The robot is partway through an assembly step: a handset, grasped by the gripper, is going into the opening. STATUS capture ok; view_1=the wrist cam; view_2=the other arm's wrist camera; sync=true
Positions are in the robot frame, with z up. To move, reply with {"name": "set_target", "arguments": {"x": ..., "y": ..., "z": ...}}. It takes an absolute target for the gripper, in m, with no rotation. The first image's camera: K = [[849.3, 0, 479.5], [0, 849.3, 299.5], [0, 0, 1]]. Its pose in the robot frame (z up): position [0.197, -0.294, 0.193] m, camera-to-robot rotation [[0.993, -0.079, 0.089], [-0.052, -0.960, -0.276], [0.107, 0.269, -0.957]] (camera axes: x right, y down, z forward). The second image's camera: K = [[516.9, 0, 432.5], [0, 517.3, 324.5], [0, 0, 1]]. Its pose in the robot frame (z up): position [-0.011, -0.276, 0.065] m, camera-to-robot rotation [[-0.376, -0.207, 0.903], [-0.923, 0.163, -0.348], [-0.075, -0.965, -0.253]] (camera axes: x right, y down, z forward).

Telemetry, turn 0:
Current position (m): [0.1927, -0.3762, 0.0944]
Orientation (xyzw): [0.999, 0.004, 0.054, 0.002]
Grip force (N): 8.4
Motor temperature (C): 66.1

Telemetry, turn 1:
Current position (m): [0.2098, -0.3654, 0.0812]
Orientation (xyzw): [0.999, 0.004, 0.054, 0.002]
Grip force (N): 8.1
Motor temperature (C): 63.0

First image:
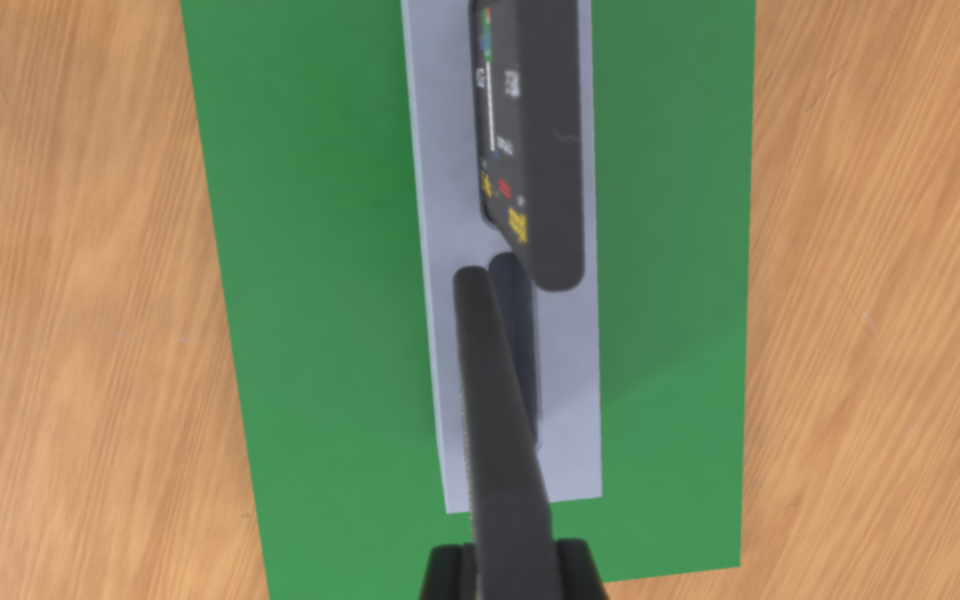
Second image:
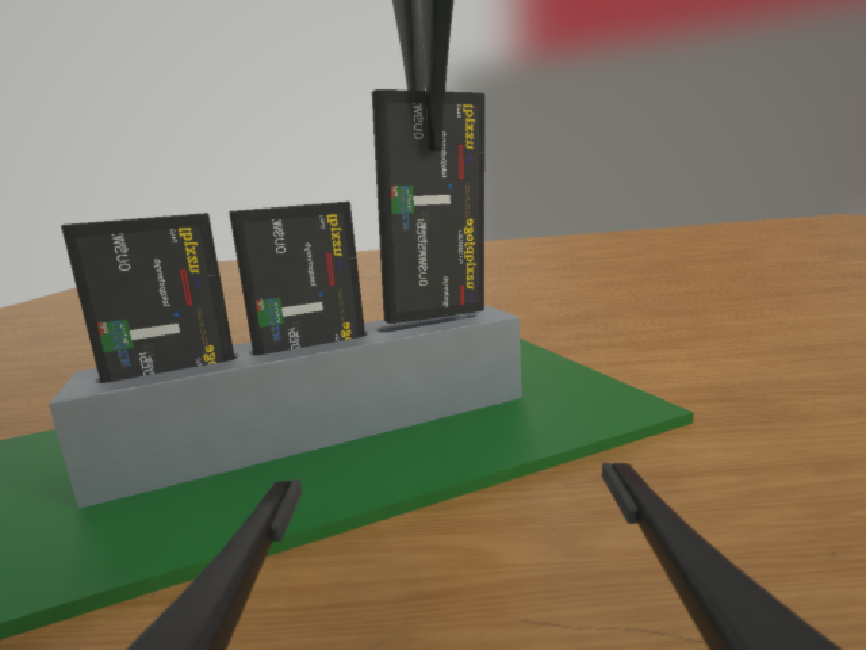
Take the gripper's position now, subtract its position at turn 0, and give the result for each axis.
[0.0171, 0.0108, -0.0132]

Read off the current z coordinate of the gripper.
0.0812

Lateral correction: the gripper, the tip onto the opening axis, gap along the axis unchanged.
{"name": "set_target", "arguments": {"x": 0.2194, "y": -0.3653, "z": 0.0812}}
